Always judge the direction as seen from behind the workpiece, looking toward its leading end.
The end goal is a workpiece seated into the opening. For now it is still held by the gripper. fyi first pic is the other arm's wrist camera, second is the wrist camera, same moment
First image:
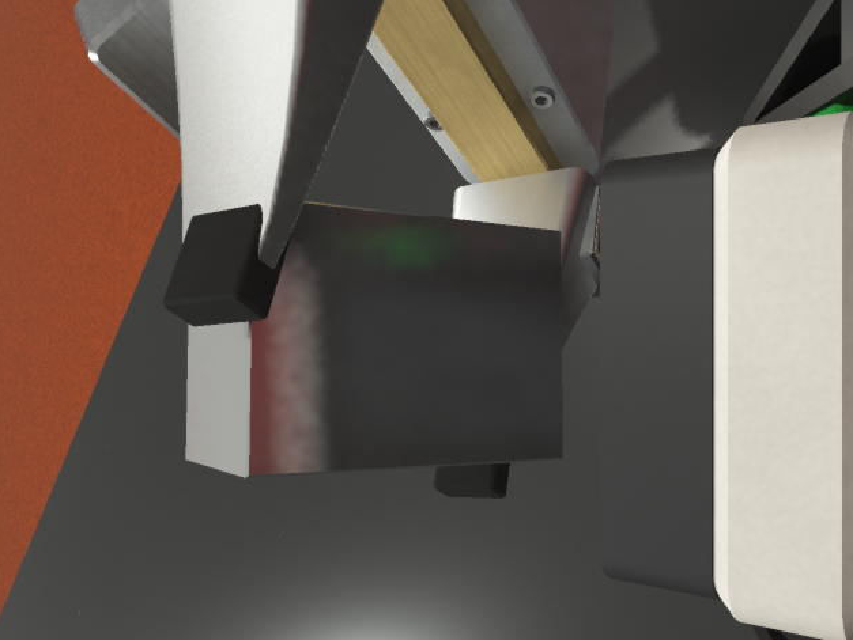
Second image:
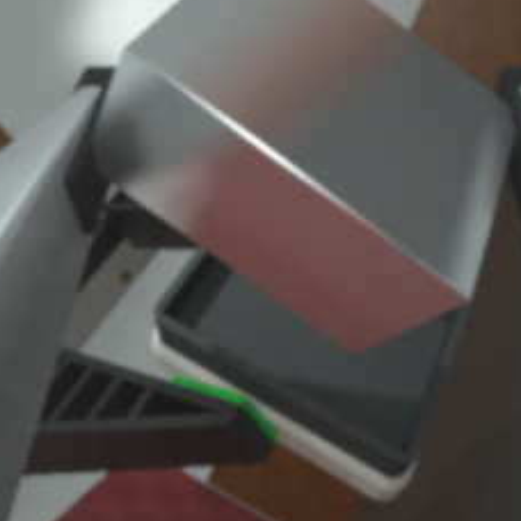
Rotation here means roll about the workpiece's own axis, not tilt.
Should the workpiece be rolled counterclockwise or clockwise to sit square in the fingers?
counterclockwise
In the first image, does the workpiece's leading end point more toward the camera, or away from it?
toward
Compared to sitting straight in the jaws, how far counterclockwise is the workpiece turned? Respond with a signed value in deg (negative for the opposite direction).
-27
